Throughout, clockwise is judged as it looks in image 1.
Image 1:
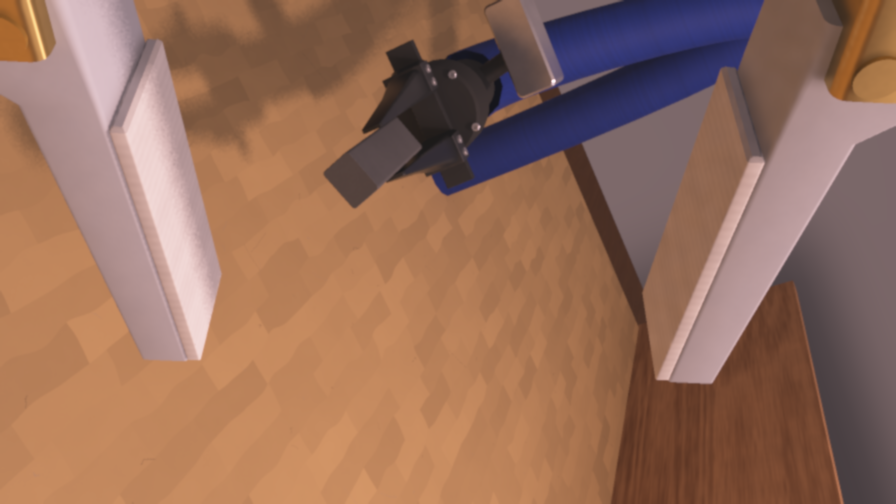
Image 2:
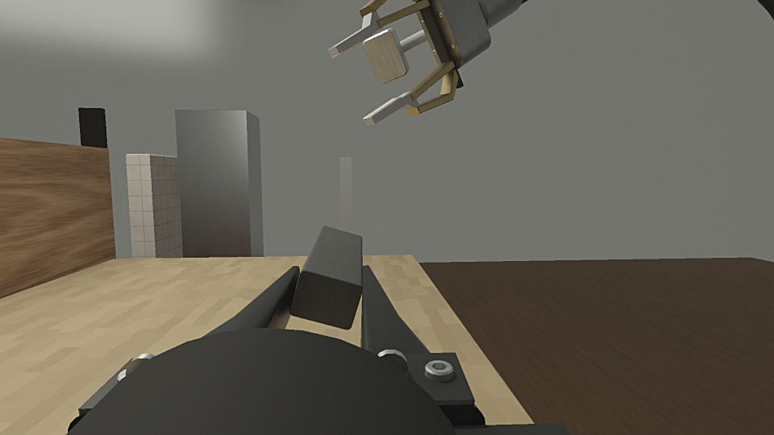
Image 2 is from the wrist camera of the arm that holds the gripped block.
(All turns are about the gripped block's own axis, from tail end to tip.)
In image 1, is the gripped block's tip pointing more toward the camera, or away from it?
toward

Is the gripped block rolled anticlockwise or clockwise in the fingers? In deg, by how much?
anticlockwise, 17°

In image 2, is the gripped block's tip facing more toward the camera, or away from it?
away
